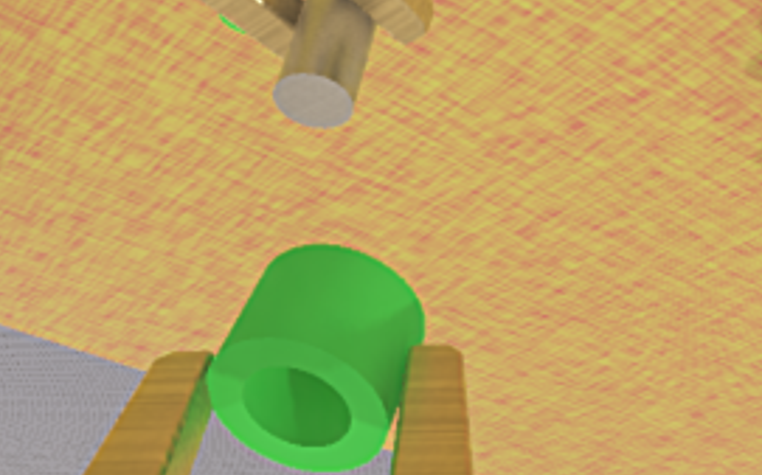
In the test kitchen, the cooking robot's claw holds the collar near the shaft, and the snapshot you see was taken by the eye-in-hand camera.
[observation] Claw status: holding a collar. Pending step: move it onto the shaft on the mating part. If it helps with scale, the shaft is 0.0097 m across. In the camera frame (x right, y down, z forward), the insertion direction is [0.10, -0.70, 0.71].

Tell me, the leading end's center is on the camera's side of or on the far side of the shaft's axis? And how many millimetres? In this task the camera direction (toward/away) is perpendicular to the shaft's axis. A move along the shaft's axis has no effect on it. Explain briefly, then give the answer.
Leading end at [343, 308], shaft at [313, 101]
Gap along the axis ≈ 29.7 mm
Pushed straight on, it lands at [399, 87]
Its miss has a component of 36.6 px towards the camera
Scale that way ≈ 5.5 px/mm
Offset = 36.6 / 5.5 = 6.7 mm
Answer: camera's side, 6.7 mm

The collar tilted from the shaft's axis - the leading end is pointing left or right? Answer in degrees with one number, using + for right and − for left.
9

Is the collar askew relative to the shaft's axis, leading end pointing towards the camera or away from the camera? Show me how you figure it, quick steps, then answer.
If it were straight, the collar would be seen about 59° from end-on
It's seen about 49° from end-on
Its tail end leans 59 - 49 = 10° towards the camera, so its leading end points away from the camera
Answer: away

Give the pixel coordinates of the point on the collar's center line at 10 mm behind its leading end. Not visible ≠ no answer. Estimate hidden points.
[307, 385]

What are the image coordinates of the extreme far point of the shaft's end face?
[307, 126]

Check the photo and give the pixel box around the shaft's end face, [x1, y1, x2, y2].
[272, 73, 353, 128]

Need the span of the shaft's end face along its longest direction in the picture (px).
82 px

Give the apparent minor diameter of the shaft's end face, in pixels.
52 px

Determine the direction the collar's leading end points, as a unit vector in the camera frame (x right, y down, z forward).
[0.19, -0.51, 0.83]
